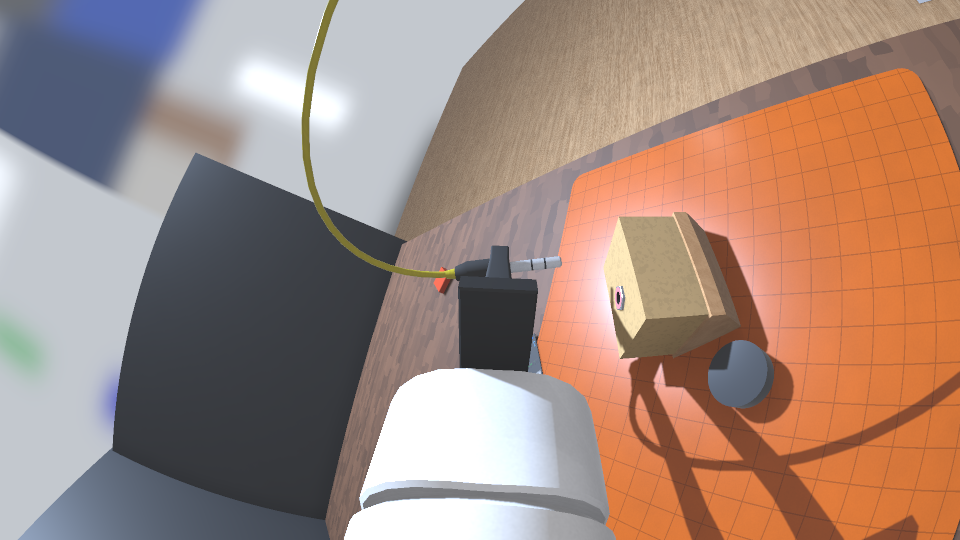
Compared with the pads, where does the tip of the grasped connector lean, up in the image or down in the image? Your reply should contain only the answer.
up

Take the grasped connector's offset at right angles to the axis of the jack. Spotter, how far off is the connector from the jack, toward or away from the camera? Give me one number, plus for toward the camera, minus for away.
-19.5 mm

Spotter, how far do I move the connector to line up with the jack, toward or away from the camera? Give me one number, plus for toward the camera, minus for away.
+19.5 mm

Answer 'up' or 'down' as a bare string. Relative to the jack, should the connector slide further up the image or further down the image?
down

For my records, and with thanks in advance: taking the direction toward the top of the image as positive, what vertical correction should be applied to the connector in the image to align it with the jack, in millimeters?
-20.8 mm
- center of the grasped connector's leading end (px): (561, 261)
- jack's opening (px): (618, 298)
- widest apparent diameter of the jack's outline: 13 px
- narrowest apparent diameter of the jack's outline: 4 px
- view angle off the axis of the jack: 73 degrees
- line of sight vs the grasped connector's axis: 84 degrees
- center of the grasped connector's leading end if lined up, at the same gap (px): (567, 300)
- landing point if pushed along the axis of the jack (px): (607, 260)
